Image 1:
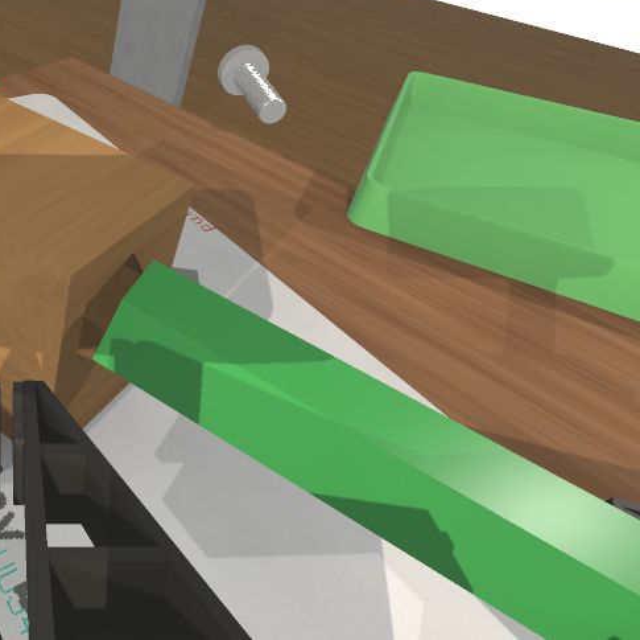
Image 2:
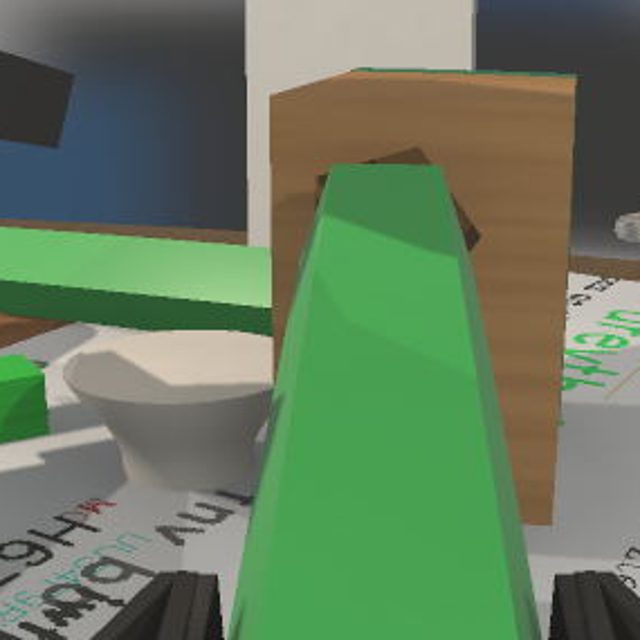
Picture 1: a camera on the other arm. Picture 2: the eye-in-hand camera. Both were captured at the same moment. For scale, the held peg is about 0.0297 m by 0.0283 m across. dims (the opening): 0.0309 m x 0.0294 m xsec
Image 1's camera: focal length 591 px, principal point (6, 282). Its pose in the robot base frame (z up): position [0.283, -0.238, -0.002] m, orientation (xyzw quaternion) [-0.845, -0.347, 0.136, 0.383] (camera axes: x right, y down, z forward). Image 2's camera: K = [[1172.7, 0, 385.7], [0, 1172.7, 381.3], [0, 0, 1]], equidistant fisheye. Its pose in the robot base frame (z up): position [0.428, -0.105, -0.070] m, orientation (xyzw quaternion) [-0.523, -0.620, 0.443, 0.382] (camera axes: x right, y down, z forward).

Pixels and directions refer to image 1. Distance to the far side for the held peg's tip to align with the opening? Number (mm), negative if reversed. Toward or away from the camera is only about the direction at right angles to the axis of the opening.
0.2
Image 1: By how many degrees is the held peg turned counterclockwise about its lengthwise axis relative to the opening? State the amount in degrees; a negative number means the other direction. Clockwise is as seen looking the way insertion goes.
-19
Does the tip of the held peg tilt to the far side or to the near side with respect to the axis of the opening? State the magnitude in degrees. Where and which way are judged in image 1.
12° to the near side
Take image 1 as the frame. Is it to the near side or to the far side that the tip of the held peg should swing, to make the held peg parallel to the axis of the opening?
Far side
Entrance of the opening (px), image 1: (112, 306)
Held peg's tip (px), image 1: (123, 312)
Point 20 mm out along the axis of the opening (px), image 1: (178, 347)
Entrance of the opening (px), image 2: (389, 232)
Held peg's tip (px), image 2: (385, 235)
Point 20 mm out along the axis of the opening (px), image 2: (369, 256)
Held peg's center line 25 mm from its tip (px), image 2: (385, 287)
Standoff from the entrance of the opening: 3.7 mm
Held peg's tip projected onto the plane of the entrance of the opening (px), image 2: (389, 231)
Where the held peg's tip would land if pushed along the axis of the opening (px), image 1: (112, 305)
